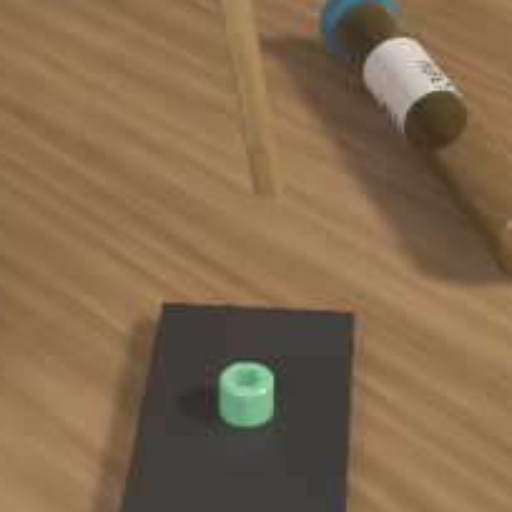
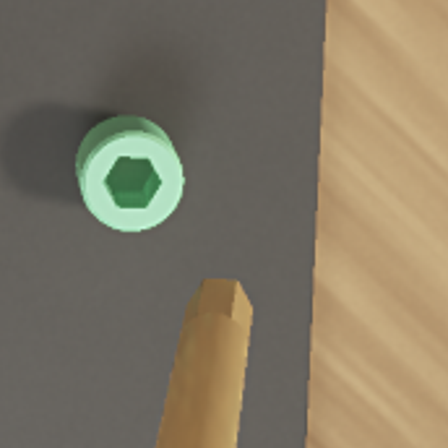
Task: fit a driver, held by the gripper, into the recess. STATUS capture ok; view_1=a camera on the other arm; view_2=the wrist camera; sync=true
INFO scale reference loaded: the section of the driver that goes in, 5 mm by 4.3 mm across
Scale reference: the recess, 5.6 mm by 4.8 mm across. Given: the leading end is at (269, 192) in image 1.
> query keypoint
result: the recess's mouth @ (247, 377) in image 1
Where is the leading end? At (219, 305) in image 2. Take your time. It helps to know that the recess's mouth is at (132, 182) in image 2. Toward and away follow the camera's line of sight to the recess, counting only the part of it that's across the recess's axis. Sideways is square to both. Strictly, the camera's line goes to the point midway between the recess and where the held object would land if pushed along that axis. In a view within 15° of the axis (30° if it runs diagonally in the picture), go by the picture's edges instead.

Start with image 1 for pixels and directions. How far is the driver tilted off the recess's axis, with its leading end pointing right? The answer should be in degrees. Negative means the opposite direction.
10
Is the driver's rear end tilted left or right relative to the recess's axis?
Left
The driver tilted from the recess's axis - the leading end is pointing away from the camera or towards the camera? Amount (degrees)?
1 deg towards
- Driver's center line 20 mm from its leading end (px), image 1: (250, 86)
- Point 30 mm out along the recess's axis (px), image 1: (249, 234)
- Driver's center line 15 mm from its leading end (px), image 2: (209, 368)
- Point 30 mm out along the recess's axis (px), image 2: (166, 275)
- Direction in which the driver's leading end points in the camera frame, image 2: [0.13, -0.23, 0.97]
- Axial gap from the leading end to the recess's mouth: 0.0385 m
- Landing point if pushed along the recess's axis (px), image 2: (166, 181)
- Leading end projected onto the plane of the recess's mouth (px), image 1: (264, 378)
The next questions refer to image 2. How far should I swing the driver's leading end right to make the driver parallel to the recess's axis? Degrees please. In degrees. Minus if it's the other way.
-9
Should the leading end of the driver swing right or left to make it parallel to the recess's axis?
Left
